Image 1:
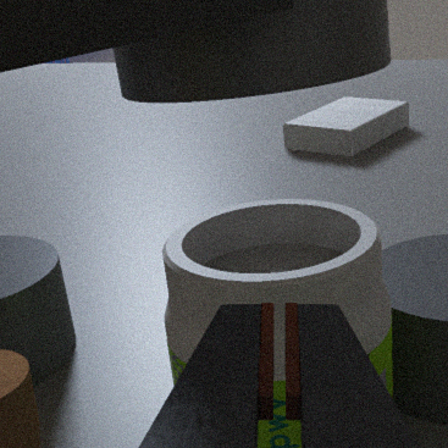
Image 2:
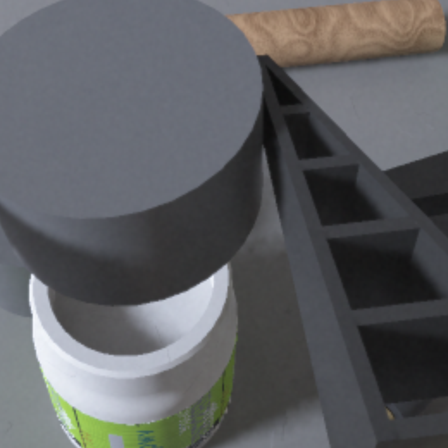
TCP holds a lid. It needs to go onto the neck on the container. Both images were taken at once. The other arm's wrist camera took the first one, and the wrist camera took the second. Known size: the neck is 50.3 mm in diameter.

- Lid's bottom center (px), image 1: [256, 77]
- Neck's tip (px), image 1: [271, 235]
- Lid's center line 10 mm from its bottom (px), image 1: [249, 26]
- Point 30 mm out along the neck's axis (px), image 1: [259, 105]
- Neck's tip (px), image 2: [130, 275]
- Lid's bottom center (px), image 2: [132, 183]
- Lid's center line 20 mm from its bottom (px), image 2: [118, 123]
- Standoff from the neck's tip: 36.4 mm
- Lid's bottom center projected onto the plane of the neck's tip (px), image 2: [141, 274]
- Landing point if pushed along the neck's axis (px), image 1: [270, 239]
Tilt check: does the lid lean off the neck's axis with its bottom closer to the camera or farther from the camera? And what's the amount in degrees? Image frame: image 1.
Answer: 5° closer
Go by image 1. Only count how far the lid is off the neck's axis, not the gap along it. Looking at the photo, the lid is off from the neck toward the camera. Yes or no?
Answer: Yes
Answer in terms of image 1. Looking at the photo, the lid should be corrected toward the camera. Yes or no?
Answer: No
